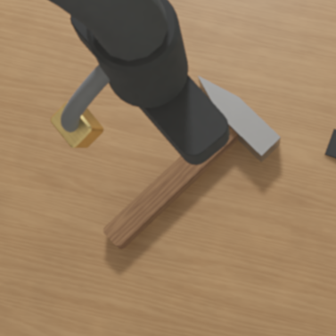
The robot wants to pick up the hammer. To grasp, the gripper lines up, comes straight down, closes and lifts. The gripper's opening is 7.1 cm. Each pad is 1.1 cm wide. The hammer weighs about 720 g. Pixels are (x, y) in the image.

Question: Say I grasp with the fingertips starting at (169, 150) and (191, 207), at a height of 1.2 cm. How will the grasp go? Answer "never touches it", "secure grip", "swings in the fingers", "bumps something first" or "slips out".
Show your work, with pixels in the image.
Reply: Way in: clear.
The fingers overlap it by 1.1 cm from their tips.
Width at the pads: 3.4 cm
Once gripped, the pads press on it about 25° from head-on.
Weight: about 720 g
Center of mass: (235, 127), 8.4 cm horizontally from the middle of where it's gripped
That's more twist than the pads can resist.
Answer: swings in the fingers
